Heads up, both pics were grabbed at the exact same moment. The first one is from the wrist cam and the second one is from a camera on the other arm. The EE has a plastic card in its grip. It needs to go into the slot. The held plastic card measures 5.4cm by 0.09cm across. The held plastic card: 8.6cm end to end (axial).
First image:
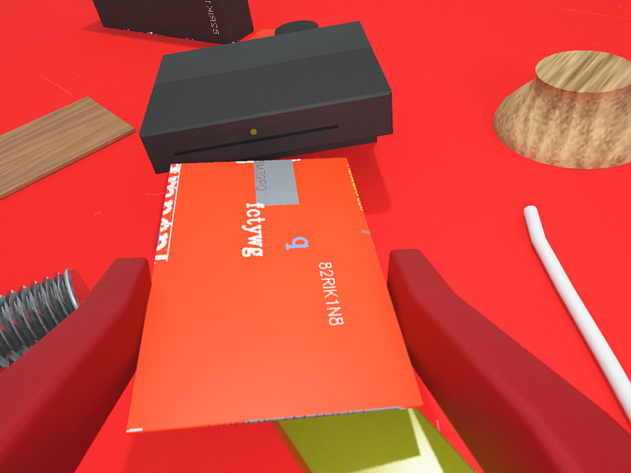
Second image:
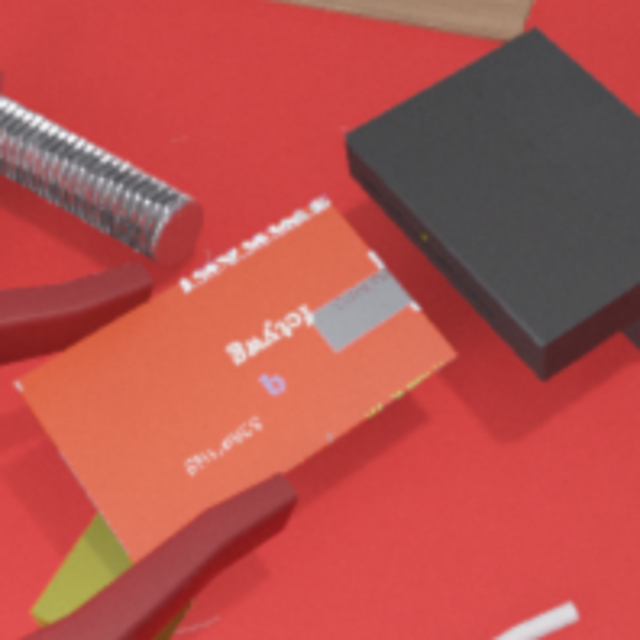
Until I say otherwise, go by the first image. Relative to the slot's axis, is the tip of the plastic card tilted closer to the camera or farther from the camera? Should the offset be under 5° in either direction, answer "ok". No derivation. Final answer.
ok
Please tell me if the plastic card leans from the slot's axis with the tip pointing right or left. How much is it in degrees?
left, 1°
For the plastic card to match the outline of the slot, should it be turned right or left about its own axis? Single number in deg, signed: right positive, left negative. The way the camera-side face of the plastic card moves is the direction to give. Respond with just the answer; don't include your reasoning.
-10
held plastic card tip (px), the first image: (260, 161)
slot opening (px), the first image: (255, 140)
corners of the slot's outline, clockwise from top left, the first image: (176, 152), (334, 125), (334, 128), (178, 155)
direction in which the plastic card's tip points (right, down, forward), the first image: [-0.12, -0.65, 0.75]
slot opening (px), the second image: (426, 244)
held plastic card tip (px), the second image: (389, 273)
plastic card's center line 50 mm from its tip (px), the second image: (214, 385)
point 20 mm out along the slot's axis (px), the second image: (358, 286)
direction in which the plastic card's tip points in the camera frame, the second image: [0.79, -0.50, 0.36]
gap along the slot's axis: 12 mm
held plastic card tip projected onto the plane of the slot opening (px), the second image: (429, 249)
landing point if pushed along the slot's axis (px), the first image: (259, 141)
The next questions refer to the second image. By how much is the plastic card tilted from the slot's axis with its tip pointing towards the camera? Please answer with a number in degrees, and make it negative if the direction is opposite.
-1
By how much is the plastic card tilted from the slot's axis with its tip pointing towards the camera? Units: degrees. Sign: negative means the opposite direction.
-1
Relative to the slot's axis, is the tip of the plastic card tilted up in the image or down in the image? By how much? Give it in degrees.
up, 1°
